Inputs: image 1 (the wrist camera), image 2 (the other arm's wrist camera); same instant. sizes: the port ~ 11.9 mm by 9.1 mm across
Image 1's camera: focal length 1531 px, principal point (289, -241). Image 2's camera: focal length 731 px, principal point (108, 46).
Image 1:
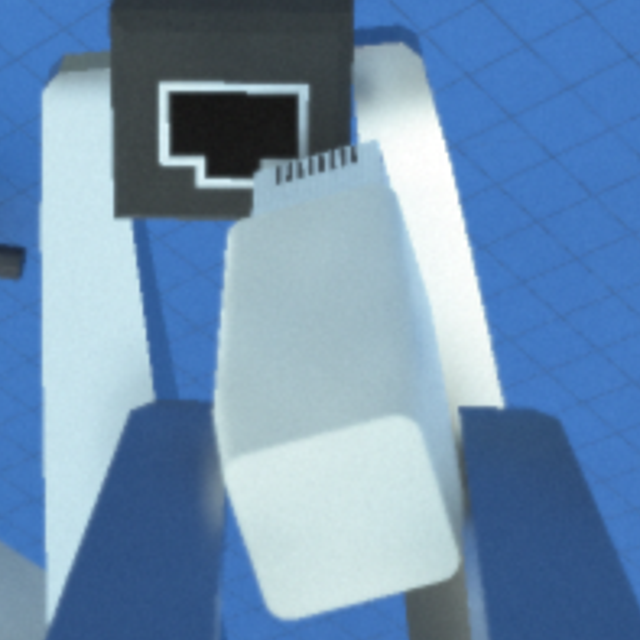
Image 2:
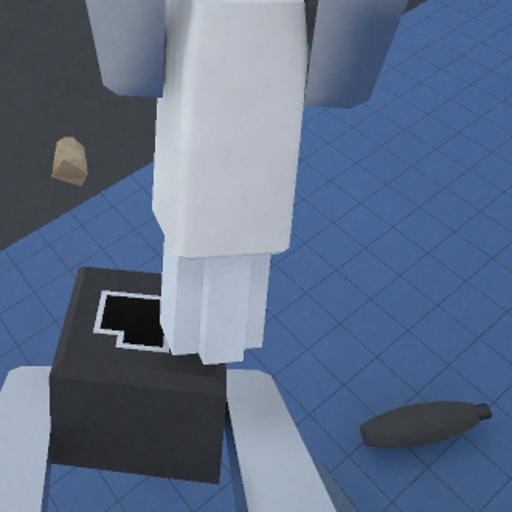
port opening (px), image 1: (233, 125)
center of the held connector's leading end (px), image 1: (326, 186)
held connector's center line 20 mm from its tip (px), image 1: (331, 304)
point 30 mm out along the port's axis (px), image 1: (215, 341)
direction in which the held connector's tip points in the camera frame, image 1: [0.00, -0.19, 0.98]
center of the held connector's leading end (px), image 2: (209, 336)
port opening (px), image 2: (146, 315)
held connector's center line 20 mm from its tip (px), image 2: (220, 193)
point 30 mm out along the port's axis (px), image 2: (152, 118)
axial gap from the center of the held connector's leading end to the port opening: 0.0021 m
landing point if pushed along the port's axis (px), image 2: (208, 348)
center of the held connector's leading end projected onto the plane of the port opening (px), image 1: (325, 174)
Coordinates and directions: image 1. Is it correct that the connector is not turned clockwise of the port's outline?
Yes
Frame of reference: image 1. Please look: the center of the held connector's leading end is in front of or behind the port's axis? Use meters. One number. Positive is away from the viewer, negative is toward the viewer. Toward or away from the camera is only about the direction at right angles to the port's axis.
0.0048
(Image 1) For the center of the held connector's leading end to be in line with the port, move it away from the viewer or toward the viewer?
toward
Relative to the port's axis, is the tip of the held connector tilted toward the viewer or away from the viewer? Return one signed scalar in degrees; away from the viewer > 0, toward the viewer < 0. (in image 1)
6
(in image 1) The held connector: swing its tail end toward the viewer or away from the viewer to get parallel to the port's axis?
away
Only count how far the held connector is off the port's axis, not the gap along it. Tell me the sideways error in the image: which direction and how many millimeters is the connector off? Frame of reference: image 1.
Right, 8.6 mm
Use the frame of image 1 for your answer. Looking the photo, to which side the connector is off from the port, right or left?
Right
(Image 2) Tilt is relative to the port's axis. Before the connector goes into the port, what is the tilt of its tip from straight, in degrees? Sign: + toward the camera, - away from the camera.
+6°
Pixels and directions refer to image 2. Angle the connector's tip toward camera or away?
away
